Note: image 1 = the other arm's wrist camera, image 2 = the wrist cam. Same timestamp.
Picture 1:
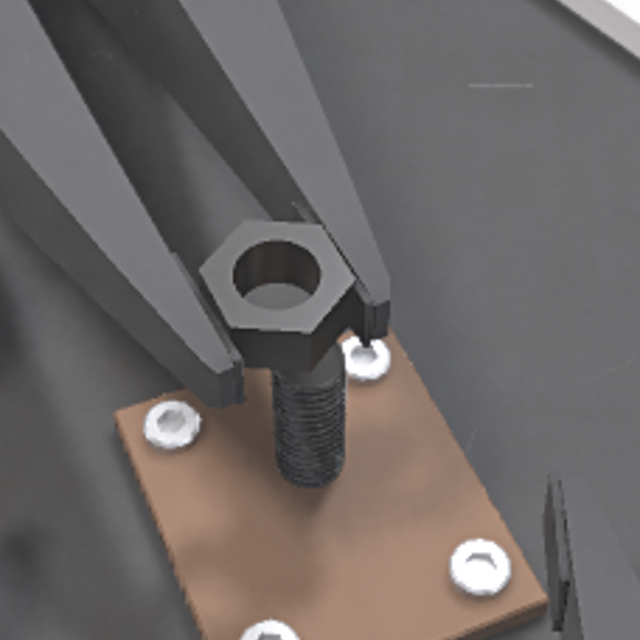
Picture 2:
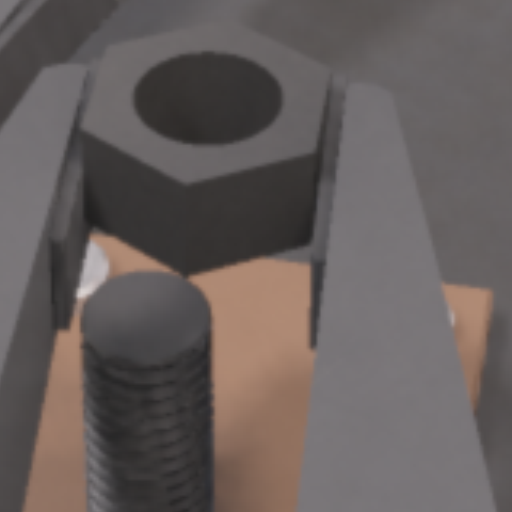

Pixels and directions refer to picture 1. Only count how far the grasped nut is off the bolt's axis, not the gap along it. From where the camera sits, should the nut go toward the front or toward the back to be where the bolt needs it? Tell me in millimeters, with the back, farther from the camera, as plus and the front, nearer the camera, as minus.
+2.0 mm
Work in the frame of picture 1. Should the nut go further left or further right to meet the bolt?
right
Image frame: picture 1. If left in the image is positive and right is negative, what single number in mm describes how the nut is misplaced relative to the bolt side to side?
+3.0 mm
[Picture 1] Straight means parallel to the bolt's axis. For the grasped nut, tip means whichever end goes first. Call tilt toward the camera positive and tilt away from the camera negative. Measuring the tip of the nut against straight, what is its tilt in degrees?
-2°
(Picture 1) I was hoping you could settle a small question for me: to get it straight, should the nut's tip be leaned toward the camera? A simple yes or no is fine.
Yes
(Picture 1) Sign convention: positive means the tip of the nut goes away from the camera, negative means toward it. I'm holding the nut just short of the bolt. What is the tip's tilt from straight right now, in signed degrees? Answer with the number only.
2
